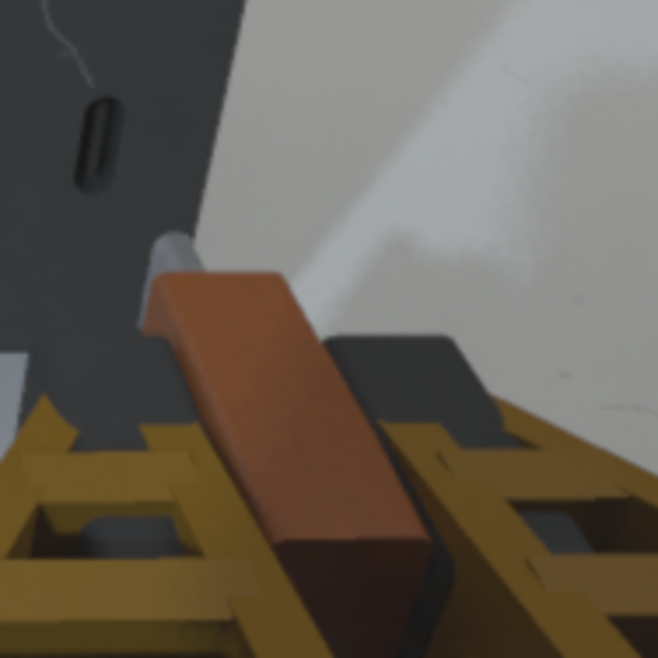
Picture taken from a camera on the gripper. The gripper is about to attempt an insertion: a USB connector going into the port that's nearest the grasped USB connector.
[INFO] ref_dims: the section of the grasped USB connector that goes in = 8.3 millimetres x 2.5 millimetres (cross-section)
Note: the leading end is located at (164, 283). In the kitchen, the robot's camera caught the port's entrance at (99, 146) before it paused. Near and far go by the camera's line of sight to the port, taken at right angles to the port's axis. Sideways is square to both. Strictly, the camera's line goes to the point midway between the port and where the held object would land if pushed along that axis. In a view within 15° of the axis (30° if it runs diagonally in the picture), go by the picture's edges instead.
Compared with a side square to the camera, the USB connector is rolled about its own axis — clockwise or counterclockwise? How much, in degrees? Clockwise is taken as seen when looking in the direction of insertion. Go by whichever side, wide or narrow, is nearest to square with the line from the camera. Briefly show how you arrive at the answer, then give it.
Across its leading end, its midline runs from (144, 283) to (183, 283)
Square to the camera, that would run from (145, 290) to (182, 275)
So it's rolled about 27° clockwise
So: Clockwise, 27 degrees
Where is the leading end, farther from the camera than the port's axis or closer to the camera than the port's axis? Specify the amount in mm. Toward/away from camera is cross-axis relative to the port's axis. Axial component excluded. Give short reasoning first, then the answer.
Leading end at (164, 283), port at (99, 146)
Gap along the axis ≈ 18.0 mm
Pushed straight in, it lands at (97, 126)
Its miss has a component of 18.9 px closer to the camera
Scale that way ≈ 10.79 px/mm
Offset = 18.9 / 10.79 = 1.8 mm
So: Closer, 1.8 mm
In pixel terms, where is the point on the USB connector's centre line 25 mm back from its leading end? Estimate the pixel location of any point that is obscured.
(309, 607)
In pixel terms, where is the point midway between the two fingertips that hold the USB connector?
(224, 407)
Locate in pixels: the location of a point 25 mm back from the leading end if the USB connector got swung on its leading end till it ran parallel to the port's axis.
(307, 615)
